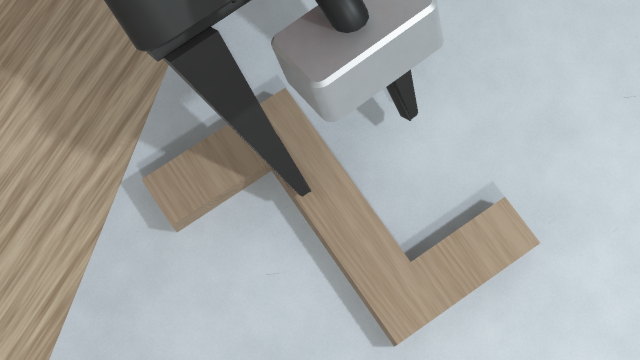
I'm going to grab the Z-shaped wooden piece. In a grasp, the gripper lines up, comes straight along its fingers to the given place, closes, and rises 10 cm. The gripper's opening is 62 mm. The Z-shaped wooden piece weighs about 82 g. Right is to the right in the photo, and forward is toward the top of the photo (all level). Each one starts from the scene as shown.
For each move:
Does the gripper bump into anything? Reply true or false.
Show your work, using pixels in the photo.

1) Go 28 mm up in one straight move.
Path of the gripper's tip: [357, 153] to [360, 136]
Height above the table: 23 mm to 50 mm
Nothing is in the way.
Answer: false

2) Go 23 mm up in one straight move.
Path of the gripper's tip: [357, 153] to [359, 139]
Height above the table: 23 mm to 46 mm
Nothing is in the way.
Answer: false

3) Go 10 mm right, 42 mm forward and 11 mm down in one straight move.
Path of the gripper's tip: [357, 153] to [373, 83]
Height above the table: 23 mm to 11 mm
After 4 mm, a finger hits the Z-shaped wooden piece at [305, 178].
Answer: true
